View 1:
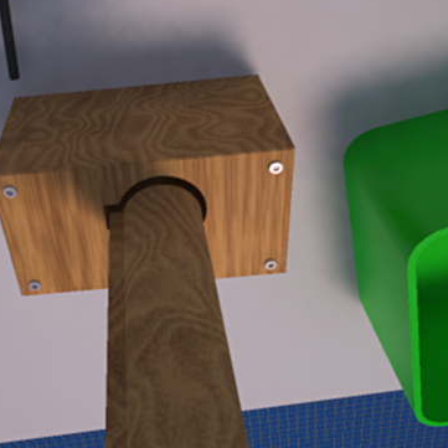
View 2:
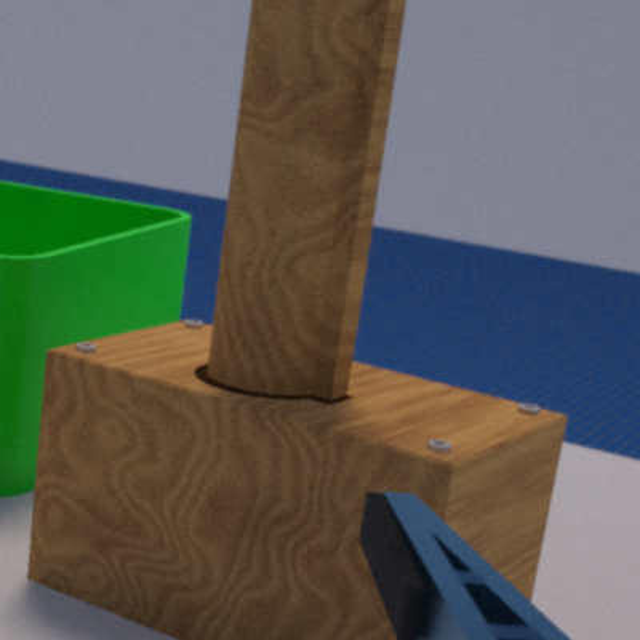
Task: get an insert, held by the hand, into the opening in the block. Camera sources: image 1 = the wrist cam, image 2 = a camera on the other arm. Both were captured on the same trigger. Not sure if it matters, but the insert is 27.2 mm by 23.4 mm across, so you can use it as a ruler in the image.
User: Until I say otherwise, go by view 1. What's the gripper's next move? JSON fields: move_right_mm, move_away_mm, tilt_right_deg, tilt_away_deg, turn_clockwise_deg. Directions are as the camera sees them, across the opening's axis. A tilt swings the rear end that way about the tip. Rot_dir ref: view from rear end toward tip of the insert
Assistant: {"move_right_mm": 0.2, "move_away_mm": -1.4, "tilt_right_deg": 0, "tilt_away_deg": 0, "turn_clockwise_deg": 0}
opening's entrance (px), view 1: (162, 212)
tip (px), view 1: (162, 216)
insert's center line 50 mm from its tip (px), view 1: (177, 358)
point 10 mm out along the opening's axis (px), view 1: (164, 234)
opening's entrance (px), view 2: (263, 379)
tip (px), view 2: (268, 378)
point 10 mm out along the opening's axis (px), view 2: (270, 328)
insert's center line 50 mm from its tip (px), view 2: (303, 112)
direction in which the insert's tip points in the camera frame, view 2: [-0.08, 0.95, 0.31]
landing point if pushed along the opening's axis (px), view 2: (268, 378)
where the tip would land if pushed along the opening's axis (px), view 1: (162, 216)
